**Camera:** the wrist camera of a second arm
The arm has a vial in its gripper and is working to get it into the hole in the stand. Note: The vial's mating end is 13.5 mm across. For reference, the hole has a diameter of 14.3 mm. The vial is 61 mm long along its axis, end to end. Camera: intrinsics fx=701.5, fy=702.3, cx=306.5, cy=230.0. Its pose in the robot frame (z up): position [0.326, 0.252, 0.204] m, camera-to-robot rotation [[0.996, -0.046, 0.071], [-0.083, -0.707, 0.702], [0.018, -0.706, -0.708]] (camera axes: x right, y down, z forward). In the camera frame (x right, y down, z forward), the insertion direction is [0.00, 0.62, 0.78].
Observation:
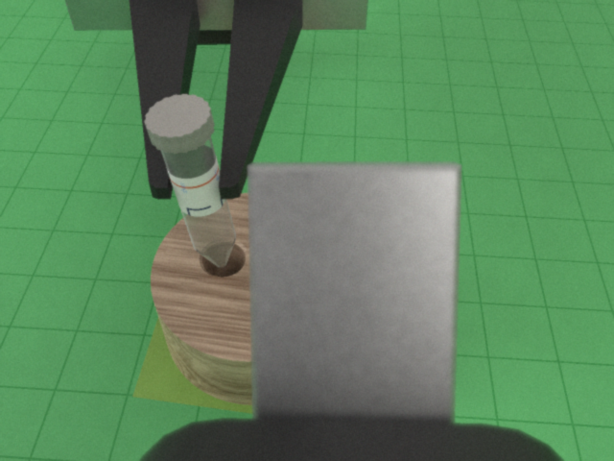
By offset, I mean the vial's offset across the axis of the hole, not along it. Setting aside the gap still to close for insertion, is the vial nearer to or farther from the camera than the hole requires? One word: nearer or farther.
nearer

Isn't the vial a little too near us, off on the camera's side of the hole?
Yes

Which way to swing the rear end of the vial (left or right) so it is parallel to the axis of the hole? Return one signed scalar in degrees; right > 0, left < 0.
5

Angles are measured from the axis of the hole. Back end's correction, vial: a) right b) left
a

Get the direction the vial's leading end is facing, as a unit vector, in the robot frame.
[0.11, 0.06, -0.99]

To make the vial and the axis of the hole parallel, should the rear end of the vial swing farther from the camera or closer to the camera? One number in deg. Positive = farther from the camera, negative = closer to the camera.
-4

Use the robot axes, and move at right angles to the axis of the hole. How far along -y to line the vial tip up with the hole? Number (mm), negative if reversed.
-5.5

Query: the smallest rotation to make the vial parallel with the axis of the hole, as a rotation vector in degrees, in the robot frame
[3, 5, 1]
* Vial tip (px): [221, 263]
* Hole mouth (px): [223, 257]
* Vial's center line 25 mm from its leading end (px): [205, 210]
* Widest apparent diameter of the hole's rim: 44 px
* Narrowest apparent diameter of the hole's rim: 35 px
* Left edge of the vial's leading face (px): [216, 264]
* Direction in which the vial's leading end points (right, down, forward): [0.09, 0.65, 0.75]
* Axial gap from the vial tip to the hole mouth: 4.3 mm
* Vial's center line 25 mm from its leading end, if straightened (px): [213, 213]
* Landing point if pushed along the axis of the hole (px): [222, 271]
